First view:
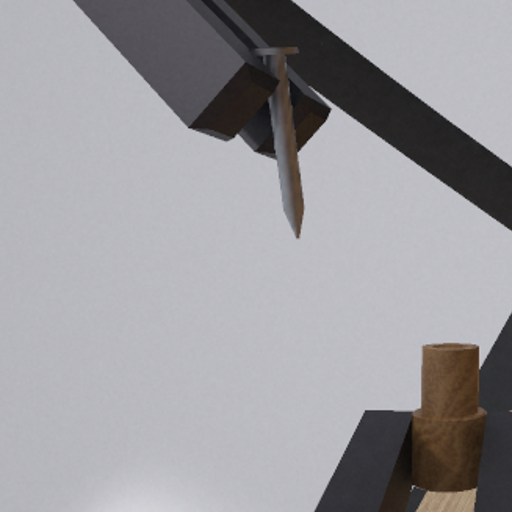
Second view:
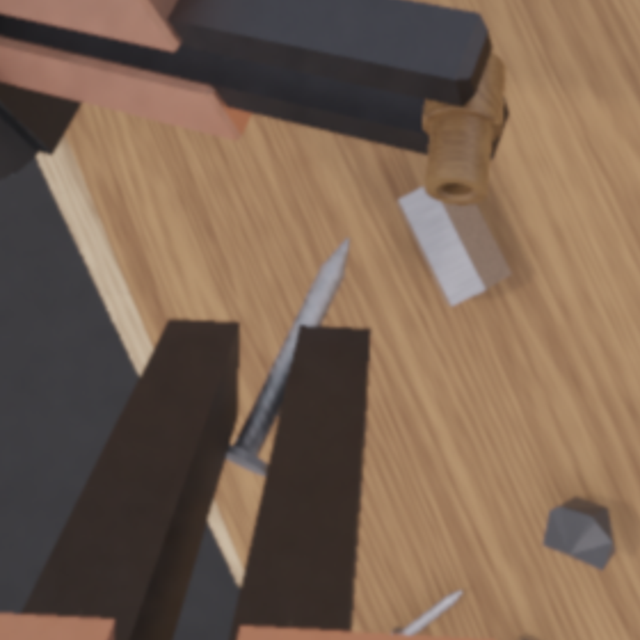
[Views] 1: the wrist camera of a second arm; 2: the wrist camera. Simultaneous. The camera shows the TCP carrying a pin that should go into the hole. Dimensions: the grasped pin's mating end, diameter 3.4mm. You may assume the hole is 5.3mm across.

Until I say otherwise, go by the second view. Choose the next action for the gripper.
Swing the pin's rear end 17 deg right, pivoting on its tip. Move the pin 14.8 mm right and 22.2 mm farther from the camera. Then guide it straight in.
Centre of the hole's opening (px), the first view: [450, 346]
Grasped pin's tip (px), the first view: [297, 238]
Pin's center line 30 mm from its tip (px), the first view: [274, 56]
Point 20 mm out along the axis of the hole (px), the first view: [452, 235]
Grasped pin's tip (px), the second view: [348, 238]
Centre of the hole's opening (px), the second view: [455, 191]
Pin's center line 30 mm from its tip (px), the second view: [245, 451]
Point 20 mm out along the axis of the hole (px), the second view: [444, 312]
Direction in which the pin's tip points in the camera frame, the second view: [0.40, -0.78, 0.48]
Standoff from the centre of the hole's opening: 18.9 mm
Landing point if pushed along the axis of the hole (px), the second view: [366, 116]
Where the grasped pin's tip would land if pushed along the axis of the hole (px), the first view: [295, 351]
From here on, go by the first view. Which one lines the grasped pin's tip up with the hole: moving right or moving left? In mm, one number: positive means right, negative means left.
26.4
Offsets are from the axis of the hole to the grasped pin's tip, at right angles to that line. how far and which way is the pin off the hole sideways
26.4 mm left
